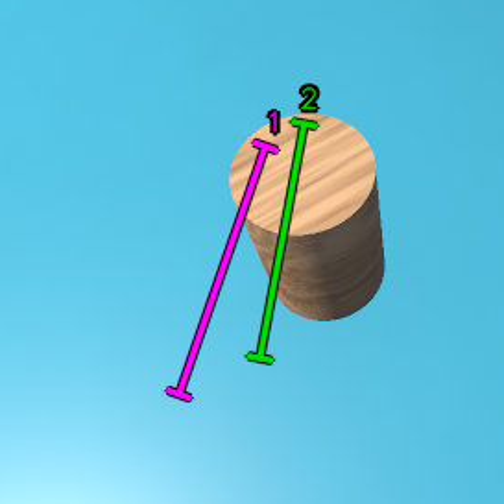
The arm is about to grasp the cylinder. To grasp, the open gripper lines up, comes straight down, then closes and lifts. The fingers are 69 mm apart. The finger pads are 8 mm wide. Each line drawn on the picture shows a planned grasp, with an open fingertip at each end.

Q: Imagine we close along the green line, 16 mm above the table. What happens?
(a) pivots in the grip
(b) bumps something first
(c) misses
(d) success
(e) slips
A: d
